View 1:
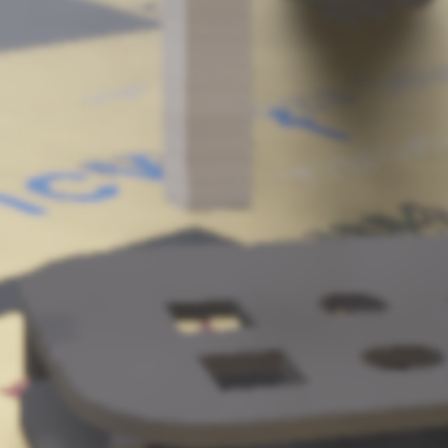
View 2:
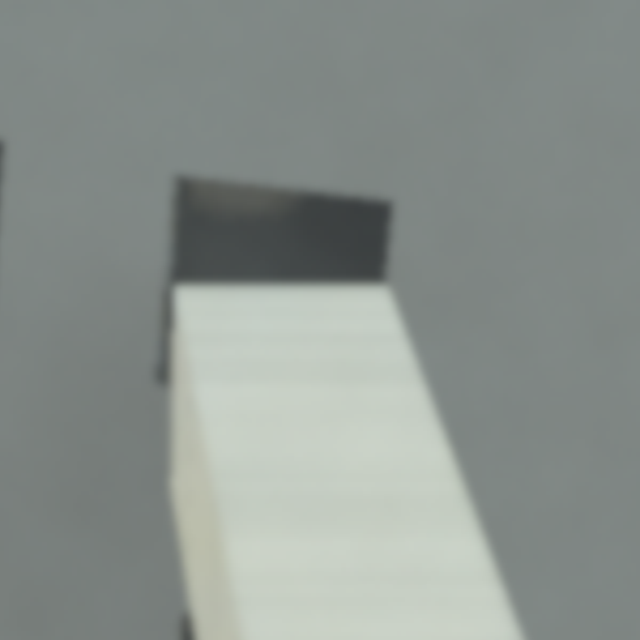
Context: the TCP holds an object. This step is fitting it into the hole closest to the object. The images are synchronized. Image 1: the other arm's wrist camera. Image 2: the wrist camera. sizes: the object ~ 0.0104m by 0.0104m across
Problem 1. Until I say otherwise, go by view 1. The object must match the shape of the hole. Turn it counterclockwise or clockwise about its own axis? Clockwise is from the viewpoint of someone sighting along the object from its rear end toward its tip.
clockwise
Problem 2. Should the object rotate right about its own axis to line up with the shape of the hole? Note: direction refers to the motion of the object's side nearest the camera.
no
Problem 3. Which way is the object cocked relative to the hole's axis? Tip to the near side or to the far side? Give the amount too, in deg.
near side, 10°
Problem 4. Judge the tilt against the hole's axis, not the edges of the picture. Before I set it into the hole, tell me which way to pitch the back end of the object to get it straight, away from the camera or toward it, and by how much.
Toward the camera by 10°
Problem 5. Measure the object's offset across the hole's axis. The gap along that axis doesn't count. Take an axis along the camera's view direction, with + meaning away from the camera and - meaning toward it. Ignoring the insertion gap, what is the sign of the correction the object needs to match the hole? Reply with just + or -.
-
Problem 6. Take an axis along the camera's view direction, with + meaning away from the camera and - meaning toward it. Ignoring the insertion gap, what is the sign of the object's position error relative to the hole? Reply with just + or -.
+
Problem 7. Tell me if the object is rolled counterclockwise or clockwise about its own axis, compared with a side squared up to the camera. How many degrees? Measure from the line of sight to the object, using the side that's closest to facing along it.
Unclear from this view: somewhere between 0° and 29° counterclockwise. I'd look again from closer, or from another side.
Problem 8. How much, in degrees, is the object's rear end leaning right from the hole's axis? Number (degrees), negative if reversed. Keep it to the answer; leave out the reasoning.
-3
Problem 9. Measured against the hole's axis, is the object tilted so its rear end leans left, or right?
left
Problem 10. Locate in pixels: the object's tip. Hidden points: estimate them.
(207, 206)
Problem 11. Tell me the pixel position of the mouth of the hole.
(209, 314)
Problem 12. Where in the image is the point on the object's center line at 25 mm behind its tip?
(206, 44)
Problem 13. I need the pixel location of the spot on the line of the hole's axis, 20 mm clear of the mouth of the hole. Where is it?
(215, 194)
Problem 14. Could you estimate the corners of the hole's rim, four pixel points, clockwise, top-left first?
(162, 303), (235, 298), (257, 326), (182, 331)
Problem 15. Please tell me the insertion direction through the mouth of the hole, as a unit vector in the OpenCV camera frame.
[-0.13, 0.92, 0.37]
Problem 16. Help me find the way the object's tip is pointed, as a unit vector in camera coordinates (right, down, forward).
[-0.05, 0.97, 0.22]
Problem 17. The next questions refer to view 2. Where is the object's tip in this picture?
(278, 385)
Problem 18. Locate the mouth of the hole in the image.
(272, 293)
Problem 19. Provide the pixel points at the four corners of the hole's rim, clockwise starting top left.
(173, 174), (393, 201), (372, 412), (154, 384)
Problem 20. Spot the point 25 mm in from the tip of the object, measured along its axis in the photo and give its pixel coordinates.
(329, 579)
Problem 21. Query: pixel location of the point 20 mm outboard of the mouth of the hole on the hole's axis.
(236, 408)
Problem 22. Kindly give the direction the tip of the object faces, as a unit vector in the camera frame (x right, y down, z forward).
[0.01, -0.20, 0.98]
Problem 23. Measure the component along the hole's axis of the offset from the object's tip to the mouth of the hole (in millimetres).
17.3 mm
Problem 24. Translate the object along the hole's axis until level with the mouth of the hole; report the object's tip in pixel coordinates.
(306, 287)
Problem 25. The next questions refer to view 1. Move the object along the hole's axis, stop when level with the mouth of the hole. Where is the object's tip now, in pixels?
(202, 310)
